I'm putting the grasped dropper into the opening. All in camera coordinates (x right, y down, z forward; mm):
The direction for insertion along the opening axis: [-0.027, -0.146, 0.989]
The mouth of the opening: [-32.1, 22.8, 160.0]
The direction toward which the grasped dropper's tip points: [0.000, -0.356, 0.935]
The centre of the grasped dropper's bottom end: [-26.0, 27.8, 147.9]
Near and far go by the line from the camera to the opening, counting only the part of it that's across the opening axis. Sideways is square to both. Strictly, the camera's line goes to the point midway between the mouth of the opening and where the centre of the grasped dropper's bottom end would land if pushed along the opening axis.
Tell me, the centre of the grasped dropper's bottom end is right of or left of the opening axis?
Right
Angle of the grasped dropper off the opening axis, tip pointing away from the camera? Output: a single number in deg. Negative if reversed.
-12
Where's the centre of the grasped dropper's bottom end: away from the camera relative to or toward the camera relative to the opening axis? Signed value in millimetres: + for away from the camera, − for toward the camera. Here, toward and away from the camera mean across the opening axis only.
0
